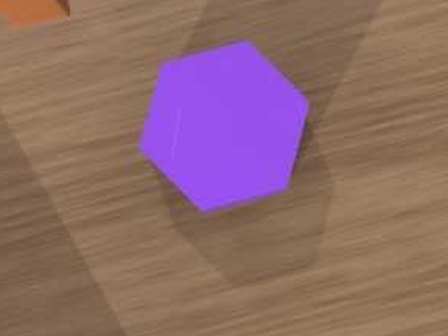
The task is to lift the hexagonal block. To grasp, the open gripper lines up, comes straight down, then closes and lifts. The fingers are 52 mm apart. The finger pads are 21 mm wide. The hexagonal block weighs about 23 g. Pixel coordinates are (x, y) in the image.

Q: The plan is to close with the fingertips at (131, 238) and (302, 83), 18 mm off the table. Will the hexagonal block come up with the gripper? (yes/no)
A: yes
